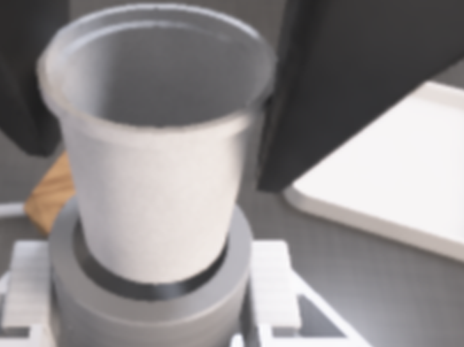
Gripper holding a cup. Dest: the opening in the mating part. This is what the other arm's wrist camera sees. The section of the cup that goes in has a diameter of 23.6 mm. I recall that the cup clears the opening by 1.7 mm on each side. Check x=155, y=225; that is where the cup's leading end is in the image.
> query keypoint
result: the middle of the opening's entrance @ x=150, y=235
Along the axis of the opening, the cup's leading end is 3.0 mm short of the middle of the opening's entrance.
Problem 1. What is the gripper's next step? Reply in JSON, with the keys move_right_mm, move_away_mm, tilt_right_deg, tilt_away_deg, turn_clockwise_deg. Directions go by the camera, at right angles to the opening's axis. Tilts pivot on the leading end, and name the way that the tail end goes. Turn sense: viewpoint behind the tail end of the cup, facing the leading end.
{"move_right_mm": -0.8, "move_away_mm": 0.3, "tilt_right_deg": 0, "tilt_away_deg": 0, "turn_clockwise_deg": 0}
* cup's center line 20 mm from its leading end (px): x=156, y=130
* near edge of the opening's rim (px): x=149, y=301
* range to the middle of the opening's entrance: 9.1 cm
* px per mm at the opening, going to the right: 5.8
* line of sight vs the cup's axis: 42°
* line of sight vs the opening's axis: 41°
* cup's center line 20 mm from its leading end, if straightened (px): x=156, y=130
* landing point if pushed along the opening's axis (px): x=154, y=236
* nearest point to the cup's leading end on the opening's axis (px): x=150, y=224
